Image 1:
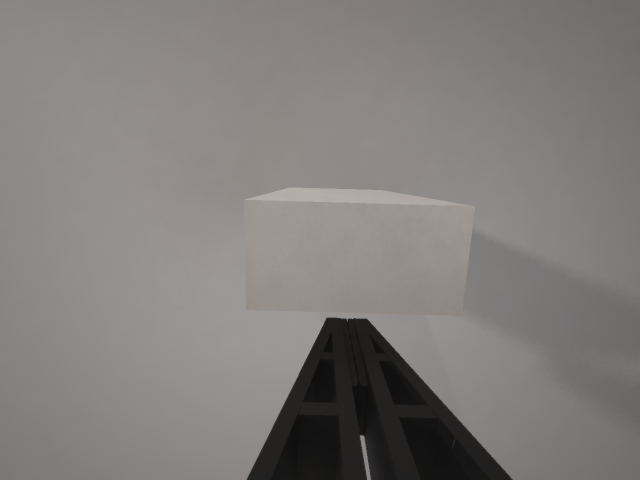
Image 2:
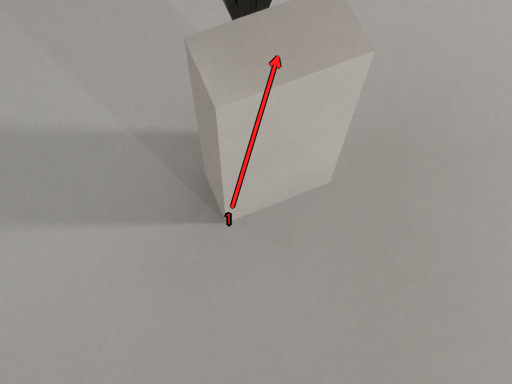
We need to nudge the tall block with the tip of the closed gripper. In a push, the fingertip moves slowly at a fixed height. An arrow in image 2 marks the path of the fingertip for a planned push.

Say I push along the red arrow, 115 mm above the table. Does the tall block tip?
Yes.
